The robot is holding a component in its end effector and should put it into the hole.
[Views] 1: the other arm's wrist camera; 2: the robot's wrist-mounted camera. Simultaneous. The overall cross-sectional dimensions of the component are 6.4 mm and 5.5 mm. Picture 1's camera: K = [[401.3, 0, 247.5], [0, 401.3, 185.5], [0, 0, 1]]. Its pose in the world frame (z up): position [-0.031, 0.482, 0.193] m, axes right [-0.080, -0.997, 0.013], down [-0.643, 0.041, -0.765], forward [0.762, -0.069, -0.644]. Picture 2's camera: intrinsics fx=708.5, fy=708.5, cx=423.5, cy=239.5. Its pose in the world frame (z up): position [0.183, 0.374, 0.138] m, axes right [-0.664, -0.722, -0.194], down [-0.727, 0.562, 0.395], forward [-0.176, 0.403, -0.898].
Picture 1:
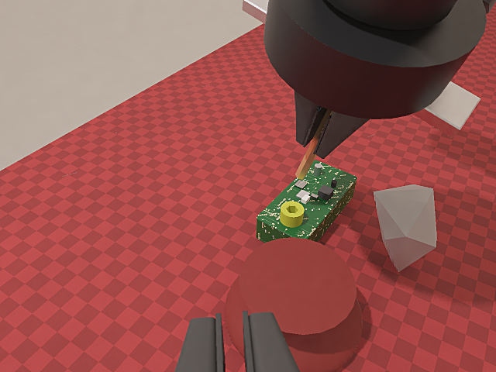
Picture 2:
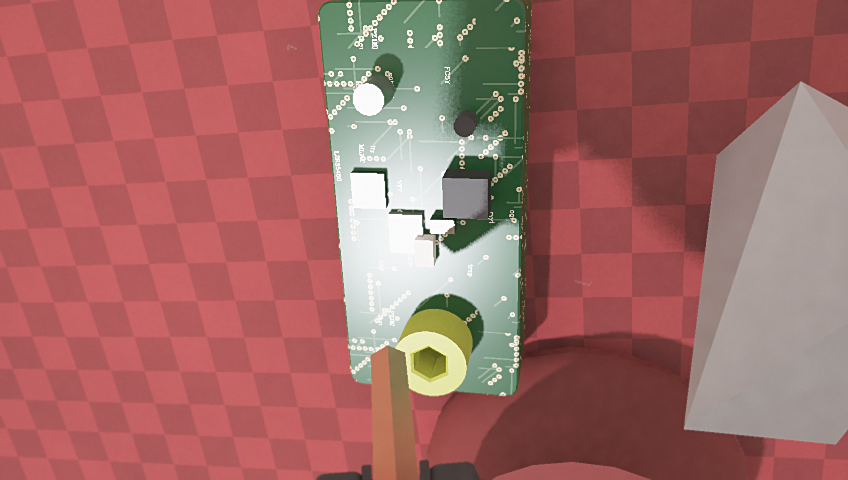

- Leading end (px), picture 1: (299, 176)
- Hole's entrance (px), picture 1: (292, 209)
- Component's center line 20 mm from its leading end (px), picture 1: (311, 152)
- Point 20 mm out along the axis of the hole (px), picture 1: (295, 183)
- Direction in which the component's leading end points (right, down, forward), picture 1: [-0.24, 0.63, 0.74]
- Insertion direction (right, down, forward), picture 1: [-0.01, 0.76, 0.64]
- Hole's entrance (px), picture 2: (429, 364)
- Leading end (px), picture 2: (388, 360)
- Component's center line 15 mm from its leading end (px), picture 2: (392, 419)
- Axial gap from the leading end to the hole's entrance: 16.6 mm
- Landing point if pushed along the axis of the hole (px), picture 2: (410, 310)
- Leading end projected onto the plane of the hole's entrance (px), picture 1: (297, 197)

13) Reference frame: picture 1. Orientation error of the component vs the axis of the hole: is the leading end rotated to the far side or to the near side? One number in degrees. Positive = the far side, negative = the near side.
7

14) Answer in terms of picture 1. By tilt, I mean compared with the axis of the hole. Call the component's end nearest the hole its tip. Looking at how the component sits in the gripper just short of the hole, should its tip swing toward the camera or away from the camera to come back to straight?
Its tip should swing 7° toward the camera.

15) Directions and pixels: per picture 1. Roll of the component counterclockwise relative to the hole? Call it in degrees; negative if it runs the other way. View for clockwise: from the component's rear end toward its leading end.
0

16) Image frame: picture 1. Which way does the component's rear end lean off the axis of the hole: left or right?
Right

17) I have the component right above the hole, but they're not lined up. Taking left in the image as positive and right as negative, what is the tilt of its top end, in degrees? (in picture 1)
-14°

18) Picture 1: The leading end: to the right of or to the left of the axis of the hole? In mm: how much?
2.1 mm right

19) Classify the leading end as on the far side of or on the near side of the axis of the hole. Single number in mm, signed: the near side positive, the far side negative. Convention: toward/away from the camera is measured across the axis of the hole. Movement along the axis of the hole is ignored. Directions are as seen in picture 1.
-11.4

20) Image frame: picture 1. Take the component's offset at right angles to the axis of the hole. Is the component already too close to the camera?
No

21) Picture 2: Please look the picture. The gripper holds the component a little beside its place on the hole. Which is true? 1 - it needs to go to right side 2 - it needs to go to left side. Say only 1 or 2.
1

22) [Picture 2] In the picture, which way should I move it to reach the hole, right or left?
right

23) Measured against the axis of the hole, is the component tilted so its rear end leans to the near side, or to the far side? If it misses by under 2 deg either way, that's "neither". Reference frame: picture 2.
Near side
